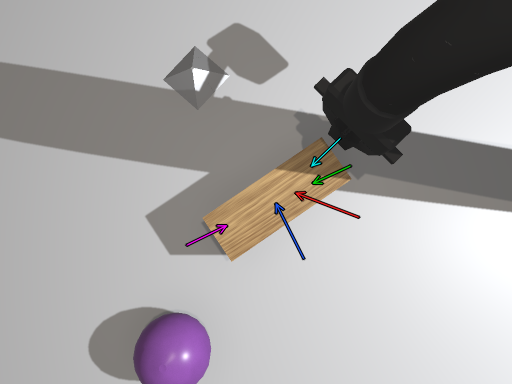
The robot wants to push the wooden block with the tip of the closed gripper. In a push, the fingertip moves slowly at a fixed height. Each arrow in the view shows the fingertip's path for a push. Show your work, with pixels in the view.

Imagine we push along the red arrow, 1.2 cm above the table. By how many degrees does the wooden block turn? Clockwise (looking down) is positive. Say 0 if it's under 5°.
Center of mass: (275, 200)
Path: (358, 217) to (296, 193)
Looking along the push, its line passes 1.7 cm right of the center of mass.
Pushing on the right turns it counterclockwise.
Answer: -38
